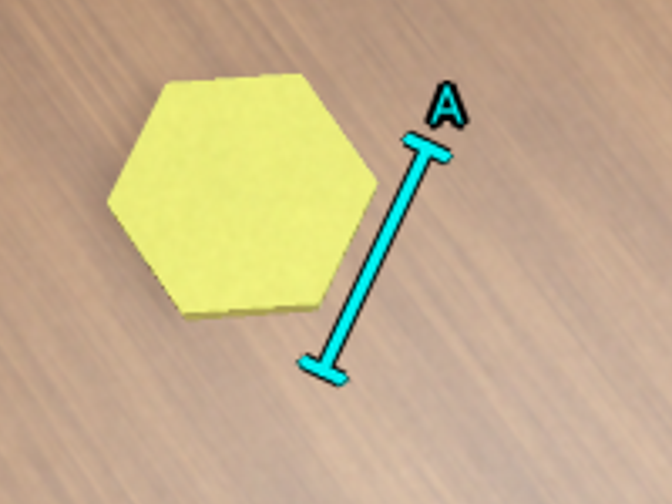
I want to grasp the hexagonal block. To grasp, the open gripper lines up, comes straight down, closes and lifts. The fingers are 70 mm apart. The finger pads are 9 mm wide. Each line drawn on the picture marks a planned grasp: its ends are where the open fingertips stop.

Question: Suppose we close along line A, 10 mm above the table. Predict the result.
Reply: The fingers miss it, and close on air.
